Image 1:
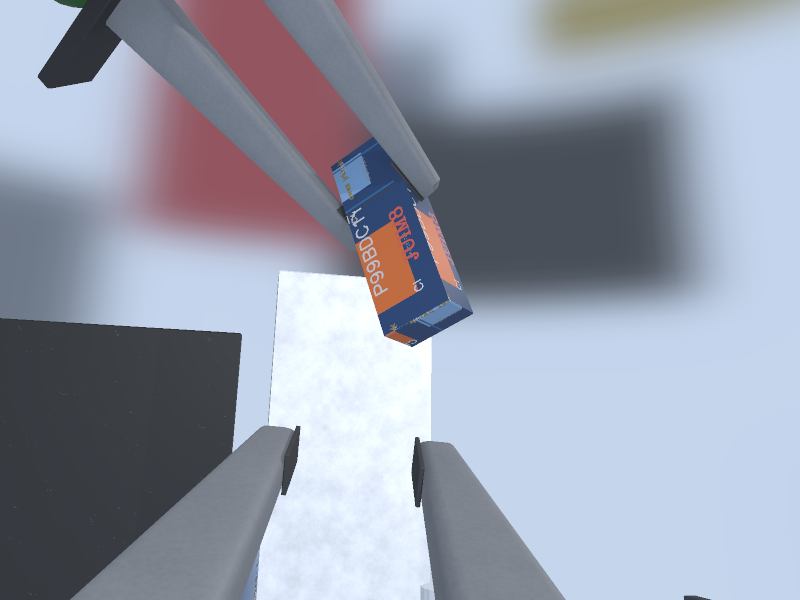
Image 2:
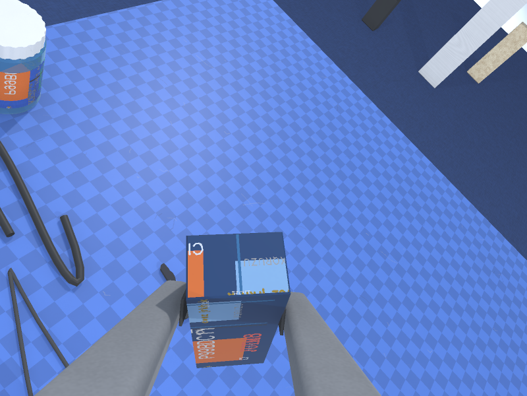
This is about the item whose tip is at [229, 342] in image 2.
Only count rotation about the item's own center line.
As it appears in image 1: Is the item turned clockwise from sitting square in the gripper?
Yes

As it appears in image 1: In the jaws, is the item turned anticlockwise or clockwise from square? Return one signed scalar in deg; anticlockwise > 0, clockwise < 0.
-9.0
